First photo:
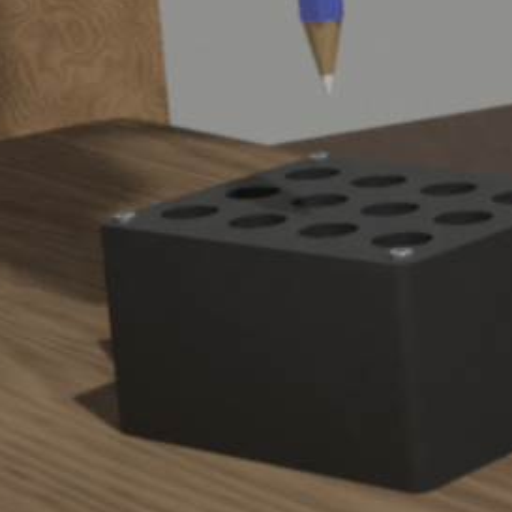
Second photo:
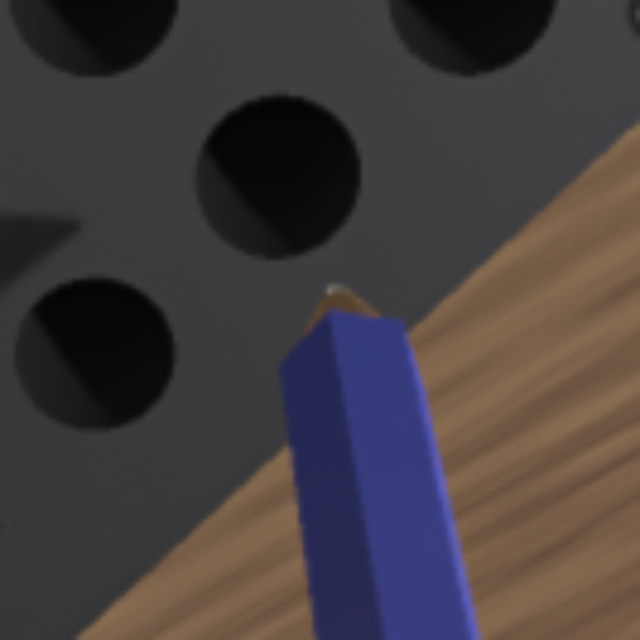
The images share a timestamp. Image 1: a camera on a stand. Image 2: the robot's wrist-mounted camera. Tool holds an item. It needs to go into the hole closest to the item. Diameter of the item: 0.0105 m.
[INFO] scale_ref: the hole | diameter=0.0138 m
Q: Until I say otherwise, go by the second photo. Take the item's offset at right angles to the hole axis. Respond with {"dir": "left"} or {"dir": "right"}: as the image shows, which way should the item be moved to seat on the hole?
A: {"dir": "left"}
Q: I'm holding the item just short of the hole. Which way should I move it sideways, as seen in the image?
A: Left.
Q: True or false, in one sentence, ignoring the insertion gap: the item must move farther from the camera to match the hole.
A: True, it must move farther from the camera.
